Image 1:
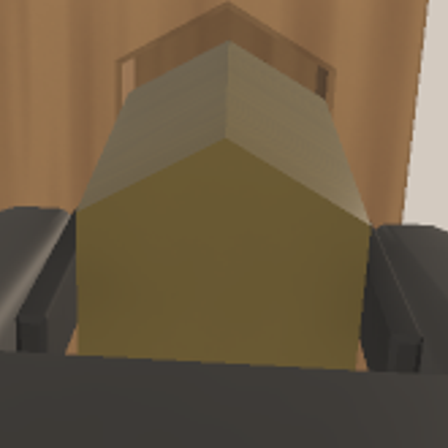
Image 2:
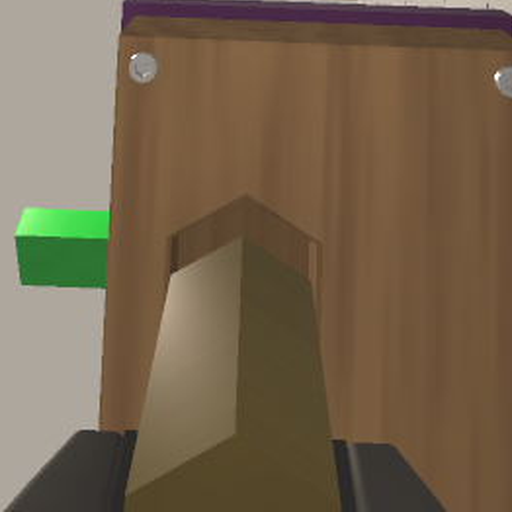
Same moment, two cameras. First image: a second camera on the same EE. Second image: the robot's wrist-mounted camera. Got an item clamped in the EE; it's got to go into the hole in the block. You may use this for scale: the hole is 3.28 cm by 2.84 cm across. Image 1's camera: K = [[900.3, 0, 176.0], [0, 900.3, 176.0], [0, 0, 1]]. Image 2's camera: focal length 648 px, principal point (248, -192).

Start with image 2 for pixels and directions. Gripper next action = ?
It's lined up and straight, so push it straight in.
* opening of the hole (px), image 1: (222, 126)
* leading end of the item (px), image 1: (224, 149)
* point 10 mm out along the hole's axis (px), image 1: (221, 148)
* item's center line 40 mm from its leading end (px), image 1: (218, 289)
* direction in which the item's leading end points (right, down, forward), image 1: [0.06, -0.34, 0.94]
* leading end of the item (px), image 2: (239, 321)
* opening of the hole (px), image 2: (242, 289)
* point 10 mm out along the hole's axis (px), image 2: (241, 325)
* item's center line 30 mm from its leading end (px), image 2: (233, 479)
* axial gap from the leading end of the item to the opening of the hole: 0.94 cm
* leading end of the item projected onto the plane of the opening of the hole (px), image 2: (240, 286)
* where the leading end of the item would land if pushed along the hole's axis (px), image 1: (225, 129)
